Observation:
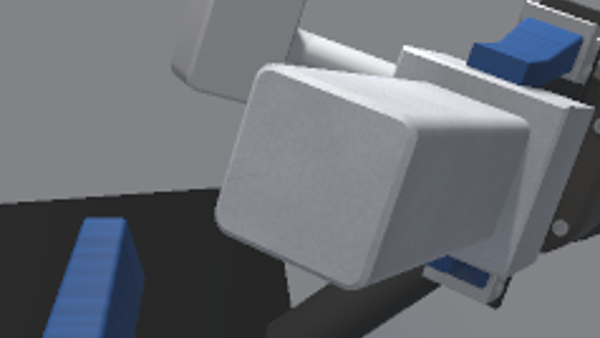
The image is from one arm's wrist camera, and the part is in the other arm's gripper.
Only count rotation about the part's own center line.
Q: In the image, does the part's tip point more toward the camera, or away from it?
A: toward

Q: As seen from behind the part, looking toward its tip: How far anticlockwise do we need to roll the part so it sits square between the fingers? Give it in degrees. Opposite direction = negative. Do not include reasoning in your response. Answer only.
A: 1
